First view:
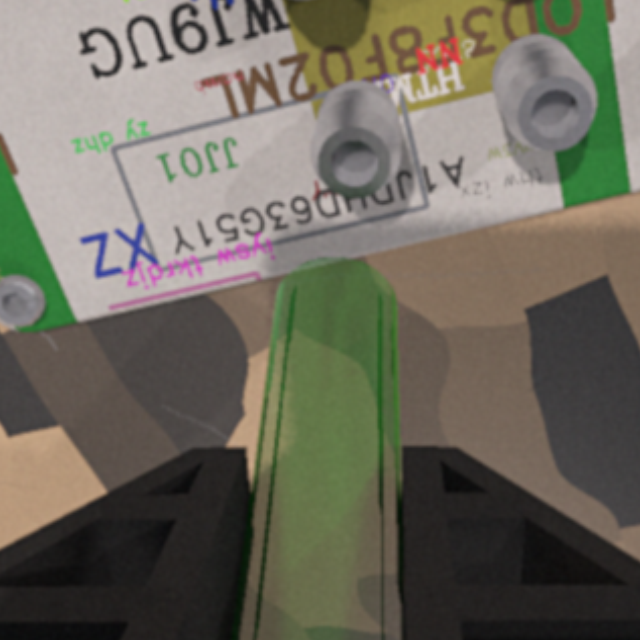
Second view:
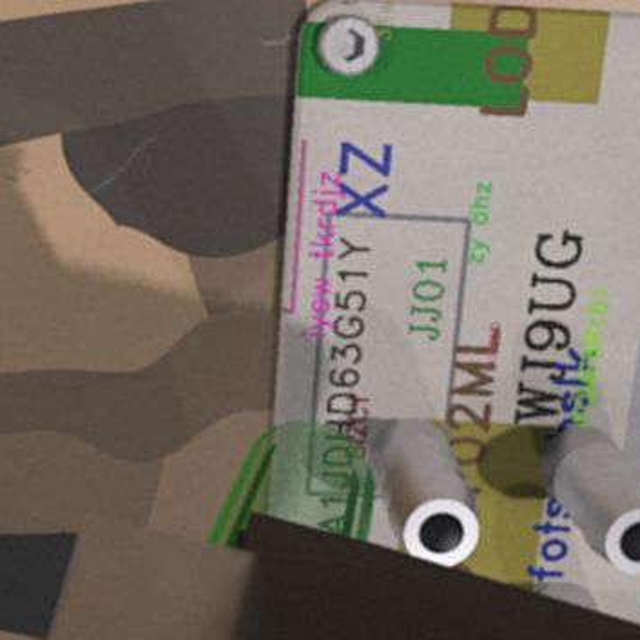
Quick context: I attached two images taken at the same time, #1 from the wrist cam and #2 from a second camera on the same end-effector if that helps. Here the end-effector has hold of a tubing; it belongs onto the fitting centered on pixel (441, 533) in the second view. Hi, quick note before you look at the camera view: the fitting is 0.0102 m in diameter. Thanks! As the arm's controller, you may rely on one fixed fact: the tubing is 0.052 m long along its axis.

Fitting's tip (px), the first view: [354, 163]
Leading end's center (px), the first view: [336, 305]
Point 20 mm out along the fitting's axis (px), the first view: [347, 228]
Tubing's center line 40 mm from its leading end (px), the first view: [321, 598]
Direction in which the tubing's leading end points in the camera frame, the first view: [0.00, -0.66, 0.75]
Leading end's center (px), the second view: [307, 483]
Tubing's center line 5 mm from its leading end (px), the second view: [300, 506]
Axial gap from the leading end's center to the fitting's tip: 2 mm
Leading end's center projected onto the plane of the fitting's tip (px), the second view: [306, 475]
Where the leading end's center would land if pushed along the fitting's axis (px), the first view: [337, 299]
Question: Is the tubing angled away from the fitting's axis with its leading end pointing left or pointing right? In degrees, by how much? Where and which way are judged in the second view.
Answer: Right, 11°
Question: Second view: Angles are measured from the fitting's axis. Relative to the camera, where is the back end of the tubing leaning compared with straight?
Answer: Toward the camera
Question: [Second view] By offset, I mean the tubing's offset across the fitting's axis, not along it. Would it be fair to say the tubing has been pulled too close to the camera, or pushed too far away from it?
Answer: pulled
